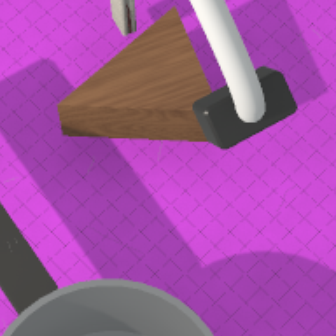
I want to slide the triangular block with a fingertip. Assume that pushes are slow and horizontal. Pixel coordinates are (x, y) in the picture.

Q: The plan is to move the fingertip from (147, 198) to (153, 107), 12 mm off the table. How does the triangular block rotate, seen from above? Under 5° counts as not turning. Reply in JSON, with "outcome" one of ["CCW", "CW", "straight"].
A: {"outcome": "straight"}

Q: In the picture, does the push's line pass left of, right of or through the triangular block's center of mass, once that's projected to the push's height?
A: Through it

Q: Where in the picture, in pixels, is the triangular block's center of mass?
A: (152, 89)

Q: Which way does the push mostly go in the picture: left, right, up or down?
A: up
